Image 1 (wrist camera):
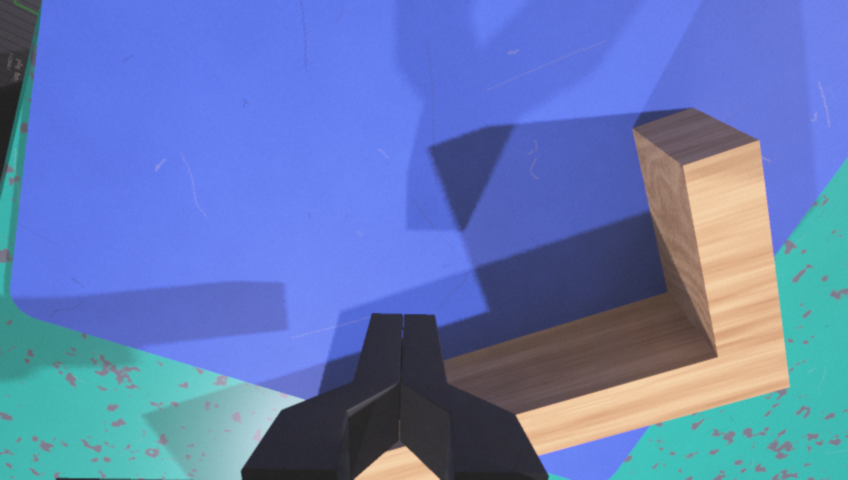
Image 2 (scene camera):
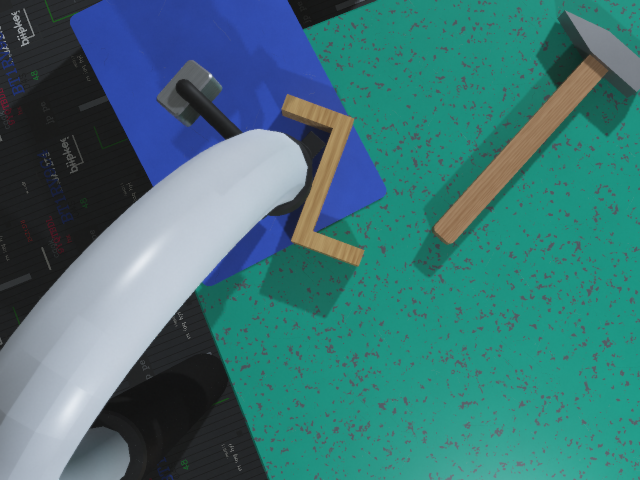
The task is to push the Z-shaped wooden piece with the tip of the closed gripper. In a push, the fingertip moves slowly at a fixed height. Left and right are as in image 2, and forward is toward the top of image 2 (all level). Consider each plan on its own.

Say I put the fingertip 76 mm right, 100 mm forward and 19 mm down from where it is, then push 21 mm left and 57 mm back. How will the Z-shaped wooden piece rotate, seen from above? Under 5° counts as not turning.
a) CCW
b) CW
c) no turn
c

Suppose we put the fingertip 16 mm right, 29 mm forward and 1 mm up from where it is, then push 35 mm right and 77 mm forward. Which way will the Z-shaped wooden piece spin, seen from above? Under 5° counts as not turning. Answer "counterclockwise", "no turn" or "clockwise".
clockwise

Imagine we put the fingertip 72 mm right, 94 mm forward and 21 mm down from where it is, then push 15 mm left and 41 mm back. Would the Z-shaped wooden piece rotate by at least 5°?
No.

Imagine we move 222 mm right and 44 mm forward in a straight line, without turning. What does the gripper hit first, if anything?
The Z-shaped wooden piece

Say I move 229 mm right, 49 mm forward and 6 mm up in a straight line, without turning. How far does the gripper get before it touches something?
About 21 mm

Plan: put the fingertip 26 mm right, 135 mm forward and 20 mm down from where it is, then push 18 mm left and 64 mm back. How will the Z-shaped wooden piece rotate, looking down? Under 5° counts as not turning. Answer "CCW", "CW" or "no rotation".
CCW

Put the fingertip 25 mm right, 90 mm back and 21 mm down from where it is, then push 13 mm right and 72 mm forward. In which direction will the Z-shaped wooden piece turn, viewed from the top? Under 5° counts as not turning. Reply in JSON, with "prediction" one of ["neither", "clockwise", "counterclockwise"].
{"prediction": "neither"}

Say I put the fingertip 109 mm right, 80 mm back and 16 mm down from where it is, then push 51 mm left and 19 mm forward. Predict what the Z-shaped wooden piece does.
It slides, and turns clockwise by about 15° (seen from above).

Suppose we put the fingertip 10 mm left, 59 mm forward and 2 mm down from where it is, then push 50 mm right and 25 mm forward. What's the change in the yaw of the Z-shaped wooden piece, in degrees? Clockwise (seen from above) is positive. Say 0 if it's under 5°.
20

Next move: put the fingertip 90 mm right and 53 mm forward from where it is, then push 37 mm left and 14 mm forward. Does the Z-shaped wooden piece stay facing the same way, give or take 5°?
No

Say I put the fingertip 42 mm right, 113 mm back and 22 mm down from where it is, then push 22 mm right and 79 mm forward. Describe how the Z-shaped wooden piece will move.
It slides, and turns counterclockwise by about 15° (seen from above).

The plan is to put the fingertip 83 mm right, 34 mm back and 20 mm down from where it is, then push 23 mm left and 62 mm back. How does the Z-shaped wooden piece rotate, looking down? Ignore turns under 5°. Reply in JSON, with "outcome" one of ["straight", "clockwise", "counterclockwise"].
{"outcome": "clockwise"}

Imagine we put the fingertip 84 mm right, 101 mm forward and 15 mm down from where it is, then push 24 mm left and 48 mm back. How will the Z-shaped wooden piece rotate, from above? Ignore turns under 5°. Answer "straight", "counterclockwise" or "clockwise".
straight
